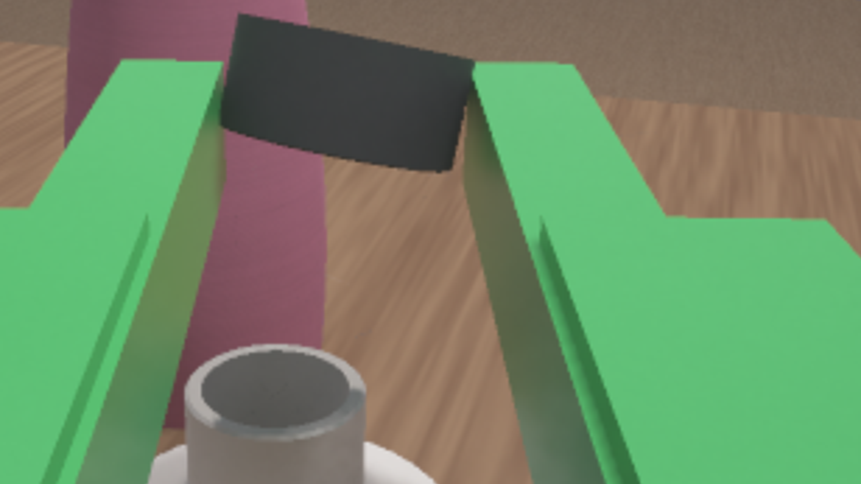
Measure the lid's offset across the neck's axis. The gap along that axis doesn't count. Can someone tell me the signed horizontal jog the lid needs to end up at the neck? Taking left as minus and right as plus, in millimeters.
-7.6 mm
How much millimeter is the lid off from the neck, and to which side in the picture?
7.6 mm to the right
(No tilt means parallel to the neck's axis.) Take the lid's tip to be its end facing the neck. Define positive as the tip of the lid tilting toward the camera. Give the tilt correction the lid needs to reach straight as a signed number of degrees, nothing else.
-15
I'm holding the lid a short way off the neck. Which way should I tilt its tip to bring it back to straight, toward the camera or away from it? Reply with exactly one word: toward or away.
away
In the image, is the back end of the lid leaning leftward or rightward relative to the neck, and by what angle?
Rightward, 11°
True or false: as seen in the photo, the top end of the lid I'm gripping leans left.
False
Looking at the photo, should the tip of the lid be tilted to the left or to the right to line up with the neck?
To the right.
